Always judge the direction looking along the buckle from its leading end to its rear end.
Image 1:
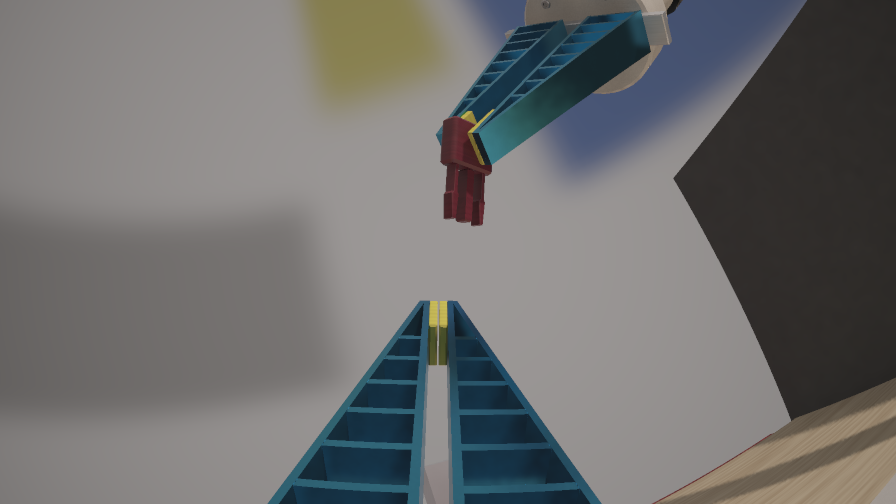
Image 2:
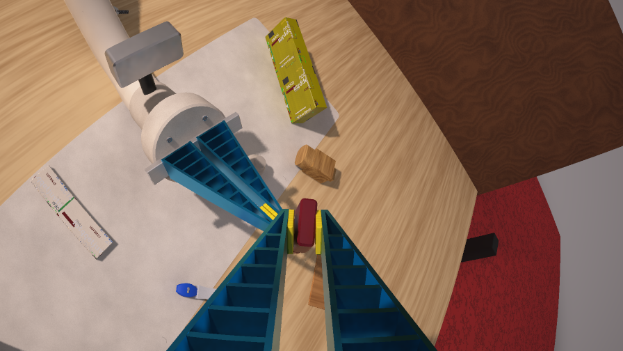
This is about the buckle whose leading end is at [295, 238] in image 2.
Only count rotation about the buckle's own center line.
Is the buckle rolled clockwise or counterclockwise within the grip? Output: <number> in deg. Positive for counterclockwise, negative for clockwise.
+4
